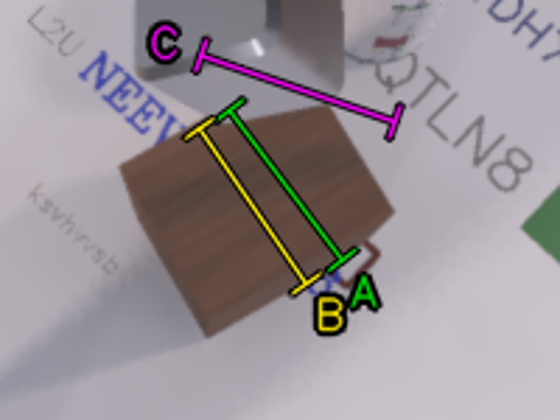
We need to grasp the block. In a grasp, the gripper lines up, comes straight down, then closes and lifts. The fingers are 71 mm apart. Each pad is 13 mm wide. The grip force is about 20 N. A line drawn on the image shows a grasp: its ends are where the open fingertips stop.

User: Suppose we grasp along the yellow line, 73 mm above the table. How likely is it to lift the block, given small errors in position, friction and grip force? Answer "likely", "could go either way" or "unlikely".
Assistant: likely
